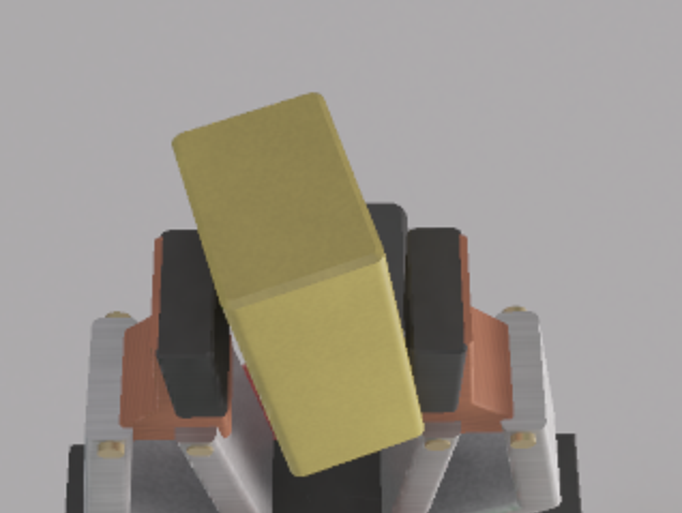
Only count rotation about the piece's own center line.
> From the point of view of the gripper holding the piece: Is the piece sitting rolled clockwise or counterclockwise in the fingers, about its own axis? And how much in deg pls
Clockwise, 16°
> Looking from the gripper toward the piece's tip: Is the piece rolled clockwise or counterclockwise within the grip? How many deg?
Clockwise, 16°
